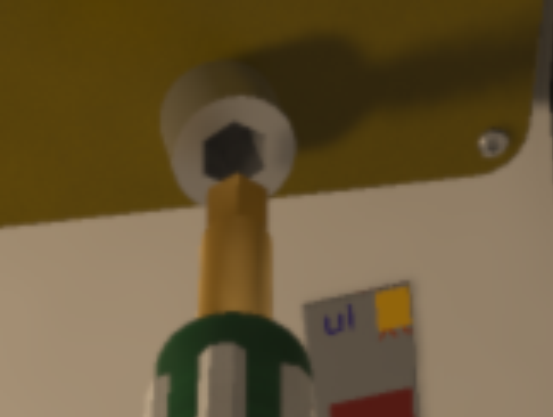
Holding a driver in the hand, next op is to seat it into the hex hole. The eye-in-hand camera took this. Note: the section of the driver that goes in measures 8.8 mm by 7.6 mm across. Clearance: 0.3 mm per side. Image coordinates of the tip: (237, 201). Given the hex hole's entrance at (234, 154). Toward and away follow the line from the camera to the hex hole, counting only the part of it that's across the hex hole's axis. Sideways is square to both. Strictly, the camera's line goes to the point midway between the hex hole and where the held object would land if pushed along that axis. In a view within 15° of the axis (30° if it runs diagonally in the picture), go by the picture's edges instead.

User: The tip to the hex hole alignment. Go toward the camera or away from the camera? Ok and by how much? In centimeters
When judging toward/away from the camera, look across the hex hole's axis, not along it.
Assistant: Toward, 0.11 cm
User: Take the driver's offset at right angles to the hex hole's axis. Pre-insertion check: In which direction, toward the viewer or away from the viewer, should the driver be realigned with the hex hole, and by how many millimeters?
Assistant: Toward the viewer, 1.1 mm
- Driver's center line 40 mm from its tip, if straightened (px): (305, 372)
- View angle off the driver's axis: 32°
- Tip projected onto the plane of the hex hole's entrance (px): (224, 167)
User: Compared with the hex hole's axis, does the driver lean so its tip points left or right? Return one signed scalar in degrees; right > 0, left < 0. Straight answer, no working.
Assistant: 12
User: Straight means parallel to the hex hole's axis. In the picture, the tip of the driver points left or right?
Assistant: right
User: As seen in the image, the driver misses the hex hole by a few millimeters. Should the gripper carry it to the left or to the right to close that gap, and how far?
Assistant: To the right, 1.8 mm
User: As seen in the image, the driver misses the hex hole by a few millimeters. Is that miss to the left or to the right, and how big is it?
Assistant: To the left, 1.8 mm
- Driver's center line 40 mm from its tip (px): (232, 398)
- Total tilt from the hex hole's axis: 12°
